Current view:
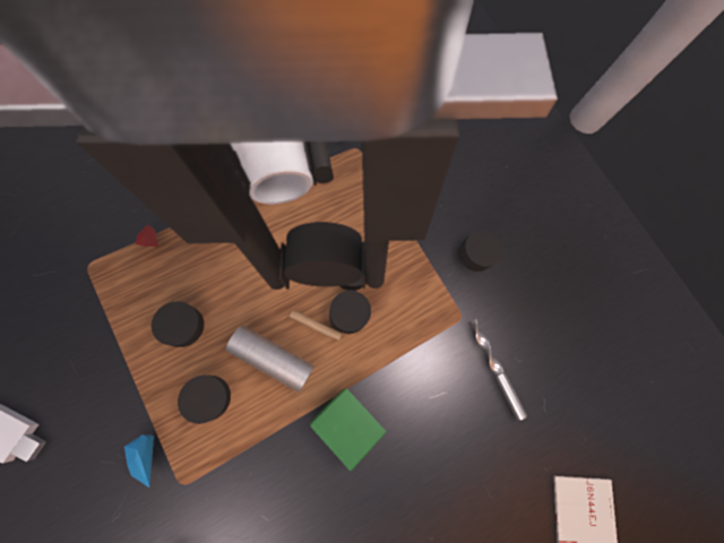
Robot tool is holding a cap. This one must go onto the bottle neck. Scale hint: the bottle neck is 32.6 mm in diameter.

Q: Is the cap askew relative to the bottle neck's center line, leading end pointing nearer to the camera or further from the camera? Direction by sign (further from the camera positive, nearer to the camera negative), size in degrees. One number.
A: +5
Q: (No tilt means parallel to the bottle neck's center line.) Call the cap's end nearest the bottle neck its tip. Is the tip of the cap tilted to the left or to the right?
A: The tip is tilted to the right.
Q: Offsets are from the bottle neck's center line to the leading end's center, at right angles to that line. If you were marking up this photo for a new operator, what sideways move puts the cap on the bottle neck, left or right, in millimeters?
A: Left, 14.4 mm
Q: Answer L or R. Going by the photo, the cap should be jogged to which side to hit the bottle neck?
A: L
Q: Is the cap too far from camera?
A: Yes
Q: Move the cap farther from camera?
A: No
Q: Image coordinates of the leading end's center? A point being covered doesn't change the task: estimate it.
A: [324, 238]
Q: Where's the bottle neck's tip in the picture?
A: [281, 188]
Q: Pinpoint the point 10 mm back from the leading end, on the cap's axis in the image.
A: [324, 257]
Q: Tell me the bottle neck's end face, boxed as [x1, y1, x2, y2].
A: [249, 171, 311, 203]
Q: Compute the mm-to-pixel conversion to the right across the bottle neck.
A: 2.0
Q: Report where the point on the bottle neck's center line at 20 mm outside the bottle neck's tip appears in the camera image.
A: [290, 224]
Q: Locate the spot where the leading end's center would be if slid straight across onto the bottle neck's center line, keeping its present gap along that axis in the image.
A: [295, 242]
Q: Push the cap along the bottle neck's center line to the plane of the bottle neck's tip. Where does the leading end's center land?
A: [310, 186]
